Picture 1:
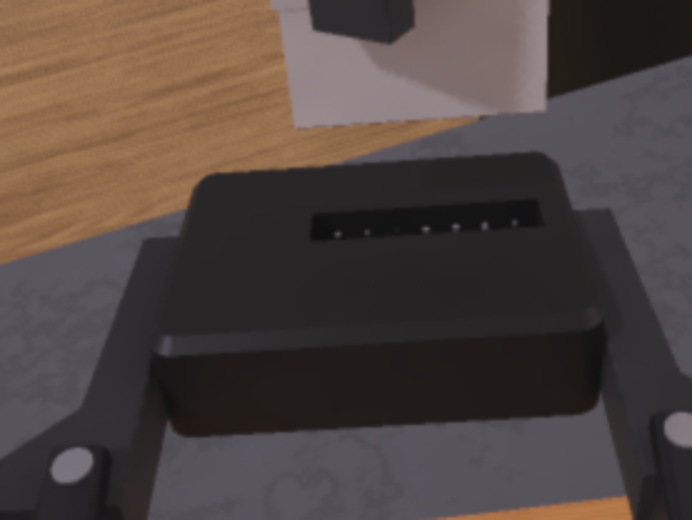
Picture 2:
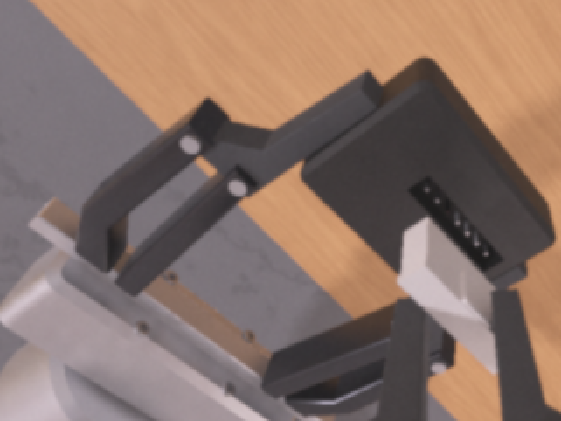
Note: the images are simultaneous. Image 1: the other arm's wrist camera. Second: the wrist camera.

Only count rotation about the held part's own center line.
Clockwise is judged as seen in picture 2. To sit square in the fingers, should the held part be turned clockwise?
Yes

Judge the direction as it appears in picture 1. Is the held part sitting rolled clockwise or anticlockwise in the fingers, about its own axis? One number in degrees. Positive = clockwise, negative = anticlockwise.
-32
